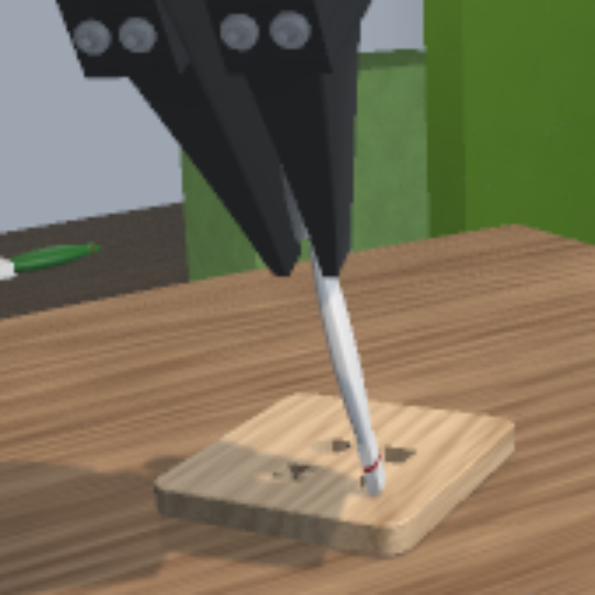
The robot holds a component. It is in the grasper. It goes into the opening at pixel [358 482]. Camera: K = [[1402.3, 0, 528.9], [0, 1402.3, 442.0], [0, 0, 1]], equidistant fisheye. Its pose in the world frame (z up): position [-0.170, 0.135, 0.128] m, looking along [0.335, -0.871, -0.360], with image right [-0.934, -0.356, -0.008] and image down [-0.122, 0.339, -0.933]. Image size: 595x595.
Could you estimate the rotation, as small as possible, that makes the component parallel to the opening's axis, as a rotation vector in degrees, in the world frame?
[4, -10, 0]

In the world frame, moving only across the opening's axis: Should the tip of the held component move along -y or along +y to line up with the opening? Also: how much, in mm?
-y, 3 mm

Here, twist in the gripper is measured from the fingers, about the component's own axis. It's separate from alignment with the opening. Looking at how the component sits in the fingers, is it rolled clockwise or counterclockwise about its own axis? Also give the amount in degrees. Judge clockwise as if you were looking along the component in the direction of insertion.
Can't tell exactly from this view: probably between 25° clockwise and 23° counterclockwise. A closer look or another angle would help.

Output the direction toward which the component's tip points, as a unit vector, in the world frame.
[-0.17, -0.07, -0.98]

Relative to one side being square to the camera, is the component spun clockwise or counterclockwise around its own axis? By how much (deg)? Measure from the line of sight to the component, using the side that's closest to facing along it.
Unclear from this view: somewhere between 40° clockwise and 8° counterclockwise. I'd look again from closer, or from another side.

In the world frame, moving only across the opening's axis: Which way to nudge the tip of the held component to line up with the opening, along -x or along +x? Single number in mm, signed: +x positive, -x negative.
6

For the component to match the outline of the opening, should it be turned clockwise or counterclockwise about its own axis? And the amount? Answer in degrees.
Hard to tell from this view: probably between 24° clockwise and 24° counterclockwise. I'd look again from closer, or from another side.

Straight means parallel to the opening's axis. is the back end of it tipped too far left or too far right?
left

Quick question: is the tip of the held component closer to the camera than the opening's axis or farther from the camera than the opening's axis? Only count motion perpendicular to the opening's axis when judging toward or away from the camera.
closer

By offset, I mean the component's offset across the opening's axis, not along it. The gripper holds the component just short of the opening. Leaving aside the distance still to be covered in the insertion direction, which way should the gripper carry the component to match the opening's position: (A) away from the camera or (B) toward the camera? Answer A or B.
A

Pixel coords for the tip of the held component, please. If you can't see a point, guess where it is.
(377, 487)

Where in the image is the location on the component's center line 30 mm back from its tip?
(340, 339)

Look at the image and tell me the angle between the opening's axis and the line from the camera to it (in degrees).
67°

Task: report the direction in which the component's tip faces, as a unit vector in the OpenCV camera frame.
[0.19, 0.91, 0.36]

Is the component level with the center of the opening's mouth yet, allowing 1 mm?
yes

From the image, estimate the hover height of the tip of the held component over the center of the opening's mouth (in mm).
1 mm

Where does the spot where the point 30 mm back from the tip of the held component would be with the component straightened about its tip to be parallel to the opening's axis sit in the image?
(370, 336)

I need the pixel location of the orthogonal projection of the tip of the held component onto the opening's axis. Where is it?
(358, 477)

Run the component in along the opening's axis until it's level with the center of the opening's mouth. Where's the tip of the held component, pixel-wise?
(378, 492)
